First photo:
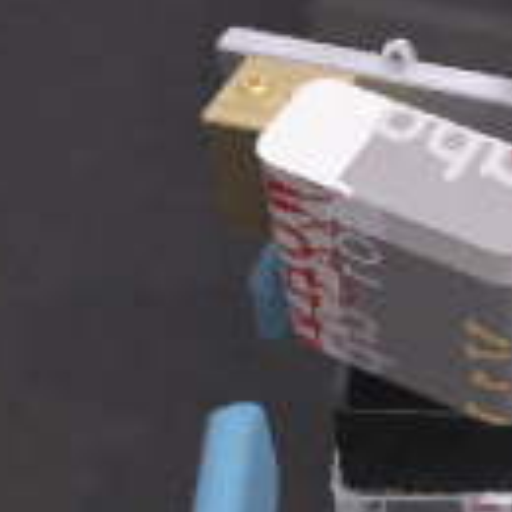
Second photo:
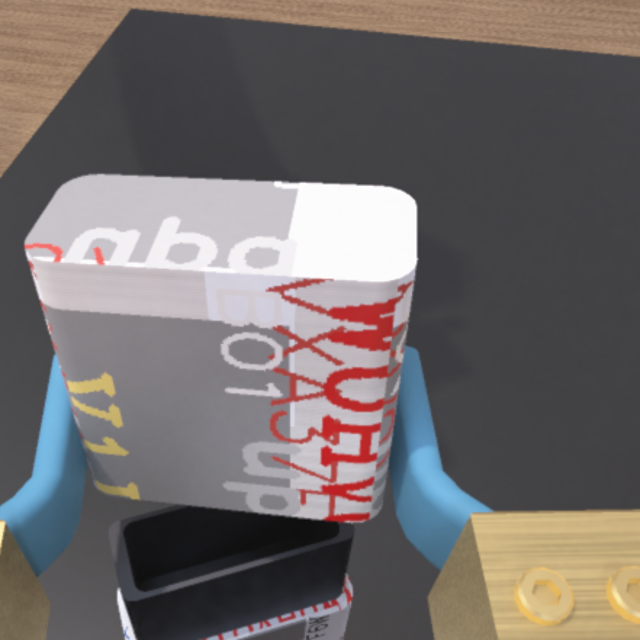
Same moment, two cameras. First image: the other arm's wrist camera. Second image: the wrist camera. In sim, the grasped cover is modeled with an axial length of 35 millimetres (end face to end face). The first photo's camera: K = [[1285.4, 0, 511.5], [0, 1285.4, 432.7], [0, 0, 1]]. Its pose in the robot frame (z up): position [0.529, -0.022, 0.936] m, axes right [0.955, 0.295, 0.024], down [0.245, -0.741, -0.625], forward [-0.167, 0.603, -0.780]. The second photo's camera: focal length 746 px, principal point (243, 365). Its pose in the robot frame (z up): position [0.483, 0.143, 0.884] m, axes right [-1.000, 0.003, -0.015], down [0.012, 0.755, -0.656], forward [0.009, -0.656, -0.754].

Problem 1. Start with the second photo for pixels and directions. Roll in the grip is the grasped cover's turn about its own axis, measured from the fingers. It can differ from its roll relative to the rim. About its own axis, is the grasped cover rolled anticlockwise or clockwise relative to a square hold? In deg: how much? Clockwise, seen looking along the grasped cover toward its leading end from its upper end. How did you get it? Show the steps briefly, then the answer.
Across its leading end, its midline runs from (104, 446) to (383, 474)
Square in the fingers, that would run from (99, 465) to (382, 454)
So it's rolled about 10° clockwise
So: 10° clockwise
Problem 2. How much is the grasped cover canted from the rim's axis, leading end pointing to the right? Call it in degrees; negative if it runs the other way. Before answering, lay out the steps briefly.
Leading end at (240, 460)
30 mm back along its center line: (225, 262)
If it were straight, that would be at (234, 282)
The difference has a component of 7.5 px to the left
At about 10.44 px/mm, that's 7.5 / 10.44 = 0.7 mm
Its upper end leans asin(0.7 / 30) = 1° that way, so its leading end points to the right
So: 1
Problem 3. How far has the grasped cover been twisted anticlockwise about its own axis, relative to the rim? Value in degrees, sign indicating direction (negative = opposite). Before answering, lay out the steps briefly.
Across its leading end, its midline runs from (104, 446) to (383, 474)
Matched to the rim, that would run from (99, 496) to (371, 426)
So it's rolled about 26° clockwise
So: -26
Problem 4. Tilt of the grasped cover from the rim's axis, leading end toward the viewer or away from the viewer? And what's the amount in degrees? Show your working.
Leading end at (240, 460)
30 mm back along its center line: (225, 262)
If it were straight, that would be at (234, 282)
The difference has a component of 21.1 px away from the viewer
At about 7.01 px/mm, that's 21.1 / 7.01 = 3.0 mm
Its upper end leans asin(3.0 / 30) = 6° that way, so its leading end points toward the viewer
So: 6° toward
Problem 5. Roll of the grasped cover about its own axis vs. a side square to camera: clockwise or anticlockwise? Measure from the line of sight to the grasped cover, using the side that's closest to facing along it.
Clockwise
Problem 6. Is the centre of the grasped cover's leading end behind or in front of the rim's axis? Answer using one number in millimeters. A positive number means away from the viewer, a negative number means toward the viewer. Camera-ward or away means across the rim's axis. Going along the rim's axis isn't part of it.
3.3
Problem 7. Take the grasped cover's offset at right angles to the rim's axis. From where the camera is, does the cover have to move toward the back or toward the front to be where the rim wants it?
front
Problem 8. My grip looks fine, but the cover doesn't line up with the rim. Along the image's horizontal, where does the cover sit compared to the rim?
To the right of it.
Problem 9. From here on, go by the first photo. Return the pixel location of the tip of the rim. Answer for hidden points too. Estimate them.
(442, 383)
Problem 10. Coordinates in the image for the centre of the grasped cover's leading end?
(423, 343)
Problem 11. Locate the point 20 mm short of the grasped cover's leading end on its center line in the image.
(417, 246)
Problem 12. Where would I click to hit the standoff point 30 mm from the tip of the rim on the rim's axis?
(438, 229)
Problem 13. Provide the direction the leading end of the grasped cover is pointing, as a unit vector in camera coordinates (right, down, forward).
[-0.02, 0.54, 0.84]
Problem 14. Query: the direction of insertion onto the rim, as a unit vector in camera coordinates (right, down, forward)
[-0.02, 0.62, 0.78]
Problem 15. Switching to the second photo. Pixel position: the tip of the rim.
(231, 529)
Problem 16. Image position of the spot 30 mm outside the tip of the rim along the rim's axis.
(223, 387)
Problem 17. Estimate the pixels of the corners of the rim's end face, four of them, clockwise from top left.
(106, 523), (326, 464), (358, 536), (122, 604)
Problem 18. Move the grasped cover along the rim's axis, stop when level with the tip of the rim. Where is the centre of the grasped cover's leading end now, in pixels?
(241, 507)
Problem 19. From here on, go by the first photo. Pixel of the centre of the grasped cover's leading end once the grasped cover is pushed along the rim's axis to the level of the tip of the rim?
(426, 397)
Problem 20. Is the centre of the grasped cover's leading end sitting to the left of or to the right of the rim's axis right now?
Left
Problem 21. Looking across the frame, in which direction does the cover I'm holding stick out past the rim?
To the left.
